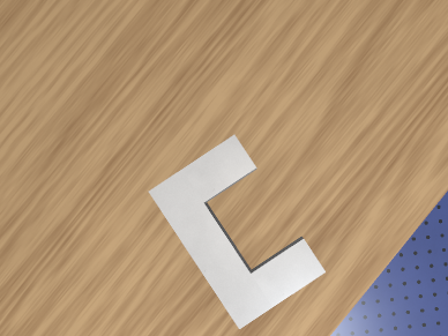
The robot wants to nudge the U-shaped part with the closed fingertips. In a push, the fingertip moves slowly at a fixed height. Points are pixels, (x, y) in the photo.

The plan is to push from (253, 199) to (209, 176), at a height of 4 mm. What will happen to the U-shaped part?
It slides, and turns counterclockwise by about 15° (seen from above).
